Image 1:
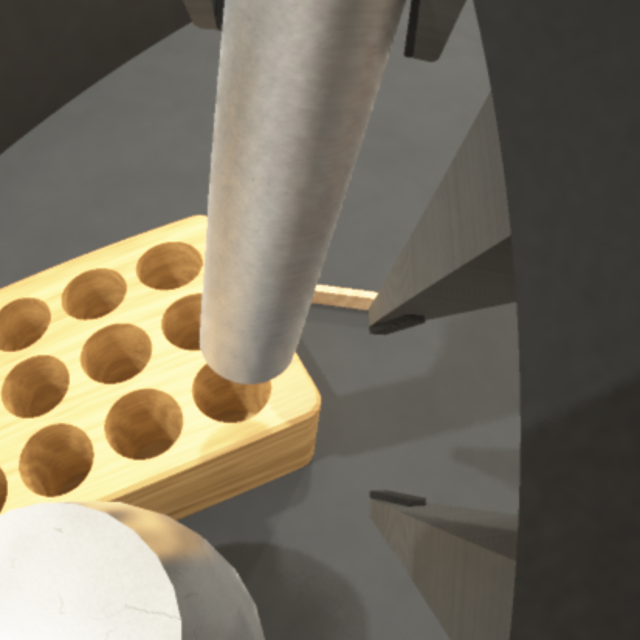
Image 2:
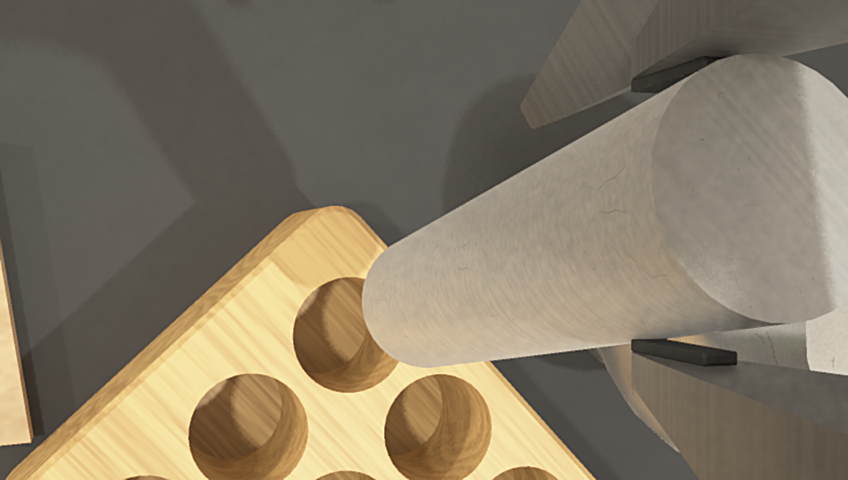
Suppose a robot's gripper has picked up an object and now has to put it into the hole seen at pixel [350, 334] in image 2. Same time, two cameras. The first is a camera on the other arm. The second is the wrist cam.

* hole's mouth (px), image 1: [231, 387]
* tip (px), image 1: [247, 342]
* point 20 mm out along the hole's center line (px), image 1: [228, 359]
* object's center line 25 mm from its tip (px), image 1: [256, 294]
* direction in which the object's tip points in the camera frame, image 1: [-0.11, 0.41, 0.90]
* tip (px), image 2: [426, 301]
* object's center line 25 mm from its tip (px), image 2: [461, 289]
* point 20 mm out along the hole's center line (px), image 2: [367, 341]
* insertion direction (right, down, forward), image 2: [-0.29, 0.00, 0.96]
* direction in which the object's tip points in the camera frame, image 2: [-0.29, 0.15, 0.95]
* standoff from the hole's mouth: 45.1 mm
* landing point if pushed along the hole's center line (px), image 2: [377, 293]
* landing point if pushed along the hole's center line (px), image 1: [252, 411]
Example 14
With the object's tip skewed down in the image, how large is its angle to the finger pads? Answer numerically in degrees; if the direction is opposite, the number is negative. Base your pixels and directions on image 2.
9
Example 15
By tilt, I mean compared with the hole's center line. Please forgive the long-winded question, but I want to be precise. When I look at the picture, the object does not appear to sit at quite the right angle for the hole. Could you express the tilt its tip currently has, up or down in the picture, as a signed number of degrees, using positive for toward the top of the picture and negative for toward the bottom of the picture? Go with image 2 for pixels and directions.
-9°
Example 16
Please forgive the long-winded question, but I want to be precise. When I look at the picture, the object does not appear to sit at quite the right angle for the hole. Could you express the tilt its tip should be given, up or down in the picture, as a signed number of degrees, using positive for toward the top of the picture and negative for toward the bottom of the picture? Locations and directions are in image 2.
+9°
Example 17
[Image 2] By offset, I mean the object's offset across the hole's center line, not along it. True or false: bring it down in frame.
True
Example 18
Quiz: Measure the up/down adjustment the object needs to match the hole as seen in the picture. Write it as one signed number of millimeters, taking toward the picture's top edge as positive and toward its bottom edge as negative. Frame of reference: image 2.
-11.2 mm
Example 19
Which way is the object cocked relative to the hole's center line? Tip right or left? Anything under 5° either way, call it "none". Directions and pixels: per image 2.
none
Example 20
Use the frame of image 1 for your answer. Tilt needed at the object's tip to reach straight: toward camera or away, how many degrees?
Toward, 4°
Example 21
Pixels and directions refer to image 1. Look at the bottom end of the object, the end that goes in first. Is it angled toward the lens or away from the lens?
away
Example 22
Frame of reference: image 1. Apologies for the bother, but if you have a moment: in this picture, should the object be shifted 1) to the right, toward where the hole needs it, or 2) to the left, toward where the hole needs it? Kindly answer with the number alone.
2
